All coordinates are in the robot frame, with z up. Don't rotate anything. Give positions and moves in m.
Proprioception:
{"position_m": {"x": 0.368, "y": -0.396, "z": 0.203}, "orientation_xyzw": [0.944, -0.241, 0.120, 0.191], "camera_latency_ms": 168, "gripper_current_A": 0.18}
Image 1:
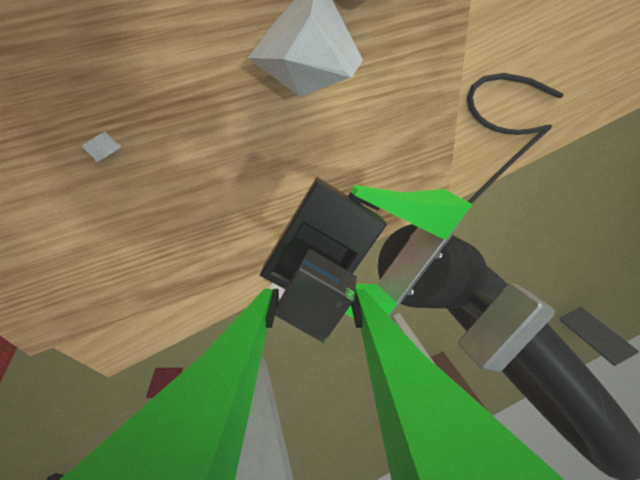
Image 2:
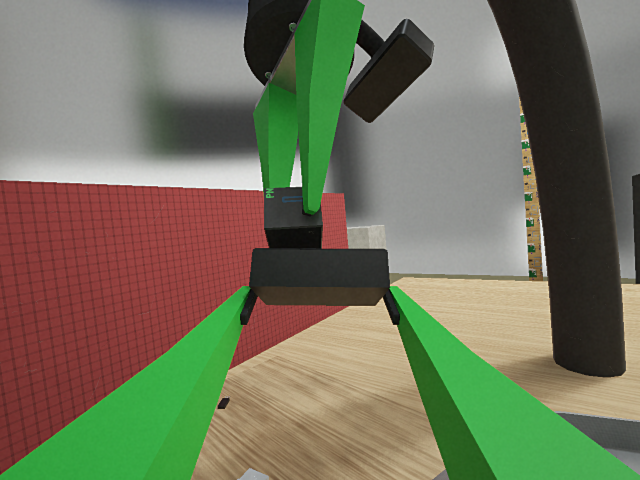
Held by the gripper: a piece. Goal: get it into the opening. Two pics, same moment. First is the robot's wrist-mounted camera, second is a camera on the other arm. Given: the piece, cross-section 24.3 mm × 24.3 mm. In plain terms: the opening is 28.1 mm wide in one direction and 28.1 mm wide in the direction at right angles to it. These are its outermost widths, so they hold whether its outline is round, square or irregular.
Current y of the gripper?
-0.396
